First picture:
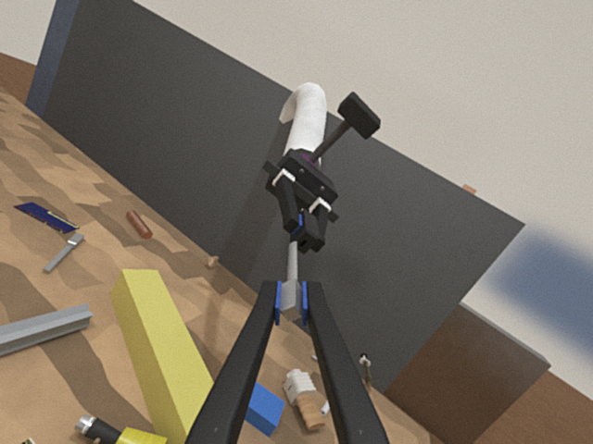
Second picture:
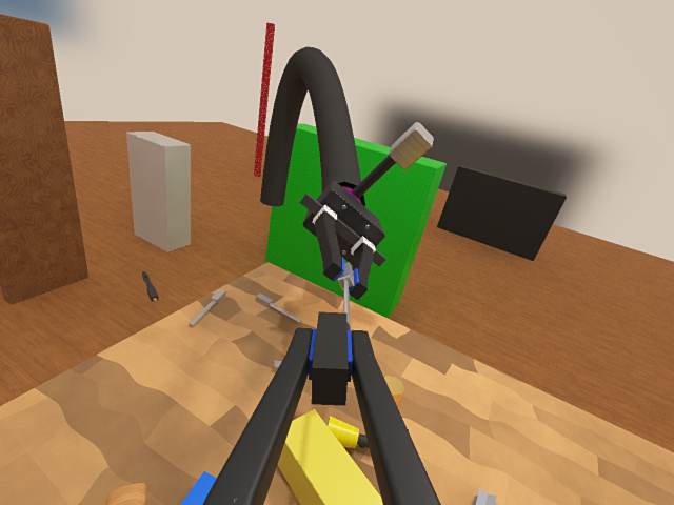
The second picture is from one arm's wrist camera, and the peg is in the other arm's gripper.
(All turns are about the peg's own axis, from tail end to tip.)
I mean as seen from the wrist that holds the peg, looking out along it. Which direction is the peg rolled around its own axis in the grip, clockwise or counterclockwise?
Counterclockwise
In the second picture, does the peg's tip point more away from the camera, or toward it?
Toward
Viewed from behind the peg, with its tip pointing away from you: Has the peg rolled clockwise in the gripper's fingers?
No
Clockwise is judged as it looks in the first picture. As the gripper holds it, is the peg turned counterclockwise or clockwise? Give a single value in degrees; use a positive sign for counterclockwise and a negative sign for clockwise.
+29
